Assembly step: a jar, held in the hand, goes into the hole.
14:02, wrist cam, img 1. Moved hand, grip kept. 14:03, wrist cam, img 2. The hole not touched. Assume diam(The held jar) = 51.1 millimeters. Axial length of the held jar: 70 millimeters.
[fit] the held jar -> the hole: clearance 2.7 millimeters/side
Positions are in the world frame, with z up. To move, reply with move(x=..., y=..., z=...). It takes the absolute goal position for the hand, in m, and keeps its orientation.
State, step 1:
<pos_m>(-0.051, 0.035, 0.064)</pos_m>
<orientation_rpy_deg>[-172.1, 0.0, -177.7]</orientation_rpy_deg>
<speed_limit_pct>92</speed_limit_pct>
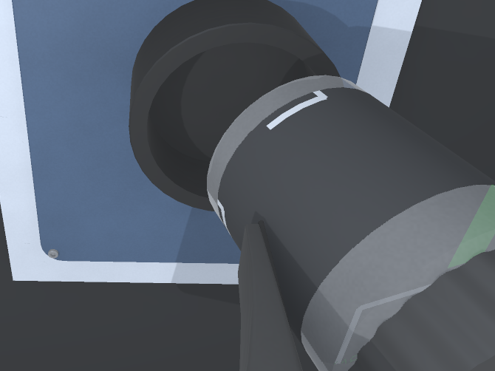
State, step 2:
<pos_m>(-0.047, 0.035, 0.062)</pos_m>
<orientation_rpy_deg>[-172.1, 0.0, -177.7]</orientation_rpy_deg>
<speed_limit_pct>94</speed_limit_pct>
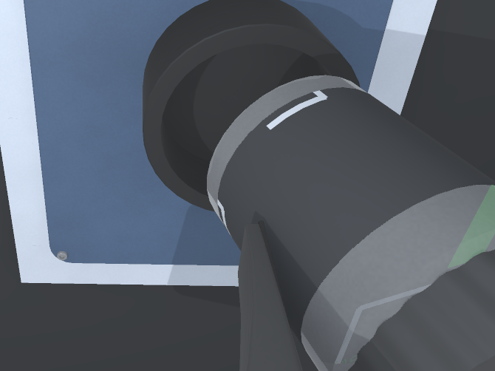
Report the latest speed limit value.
94%
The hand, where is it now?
(-0.047, 0.035, 0.062)
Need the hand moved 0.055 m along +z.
move(x=-0.047, y=0.035, z=0.117)
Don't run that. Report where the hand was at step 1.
(-0.051, 0.035, 0.064)
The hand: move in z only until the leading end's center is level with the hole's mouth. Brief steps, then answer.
Now at (-0.047, 0.035, 0.062)
Move by (0.000, 0.000, -0.017)
x: -0.047 + 0.000 = -0.047
y: 0.035 + 0.000 = 0.035
z: 0.062 - 0.017 = 0.045
Final answer: move(x=-0.047, y=0.035, z=0.045)
